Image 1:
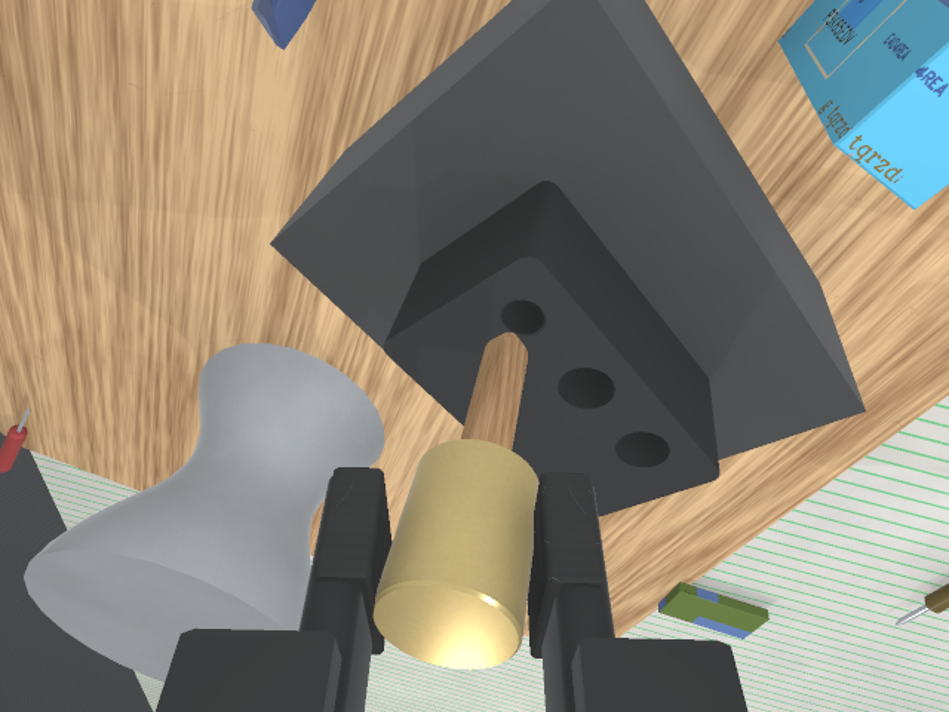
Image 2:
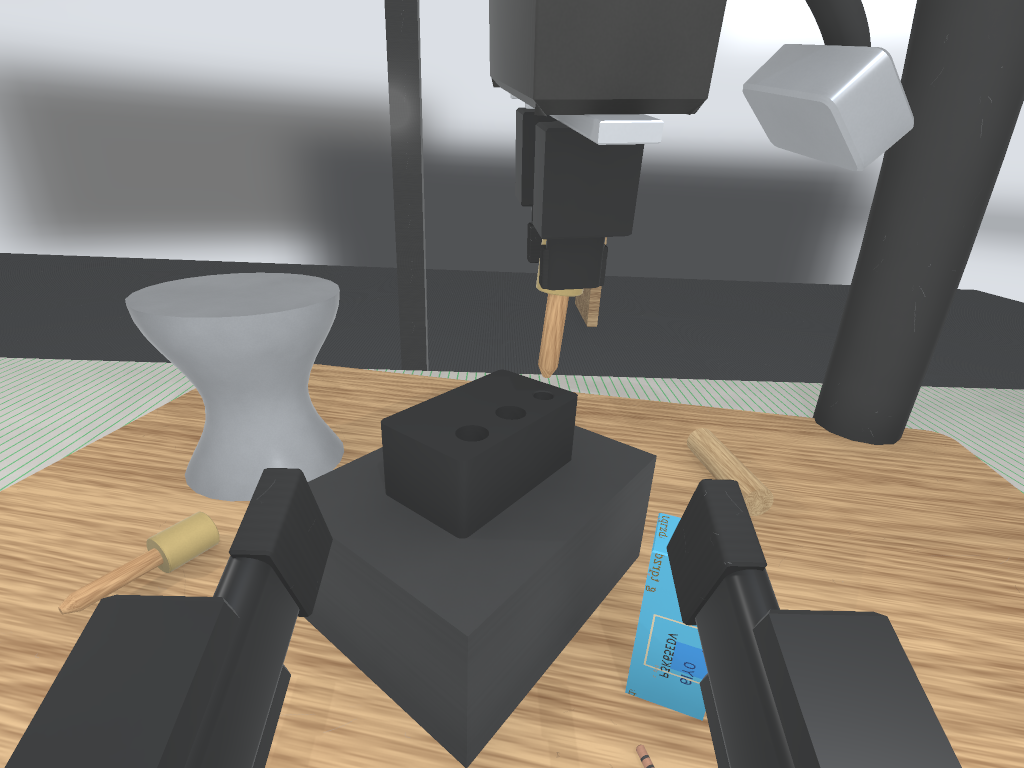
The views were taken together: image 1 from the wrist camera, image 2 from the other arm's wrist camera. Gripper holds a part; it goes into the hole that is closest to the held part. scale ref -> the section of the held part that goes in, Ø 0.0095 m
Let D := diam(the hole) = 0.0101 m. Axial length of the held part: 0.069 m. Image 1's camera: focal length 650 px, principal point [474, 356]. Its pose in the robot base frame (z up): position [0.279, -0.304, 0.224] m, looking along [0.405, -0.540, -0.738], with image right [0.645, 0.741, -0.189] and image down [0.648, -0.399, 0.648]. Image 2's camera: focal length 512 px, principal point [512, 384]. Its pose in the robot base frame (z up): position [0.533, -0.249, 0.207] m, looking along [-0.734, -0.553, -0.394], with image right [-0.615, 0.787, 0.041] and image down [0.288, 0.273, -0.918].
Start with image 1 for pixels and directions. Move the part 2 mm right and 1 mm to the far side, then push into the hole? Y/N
No. Swing the part's rear end 4° to the far side, pivoting on its leading end. Then make that move, and slide it straight in.

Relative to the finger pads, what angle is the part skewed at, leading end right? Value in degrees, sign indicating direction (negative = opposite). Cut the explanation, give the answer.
9
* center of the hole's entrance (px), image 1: [522, 319]
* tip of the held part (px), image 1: [509, 339]
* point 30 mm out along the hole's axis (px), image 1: [501, 410]
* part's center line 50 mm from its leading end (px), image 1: [469, 518]
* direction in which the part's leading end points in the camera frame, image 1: [0.17, -0.60, 0.78]
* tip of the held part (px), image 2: [546, 376]
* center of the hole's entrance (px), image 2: [543, 395]
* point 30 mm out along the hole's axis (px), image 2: [547, 336]
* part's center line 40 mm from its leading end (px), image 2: [558, 295]
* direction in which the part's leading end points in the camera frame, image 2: [-0.11, 0.91, 0.40]
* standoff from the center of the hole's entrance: 9 mm
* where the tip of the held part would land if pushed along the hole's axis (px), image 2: [545, 393]
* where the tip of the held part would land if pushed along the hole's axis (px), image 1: [515, 314]
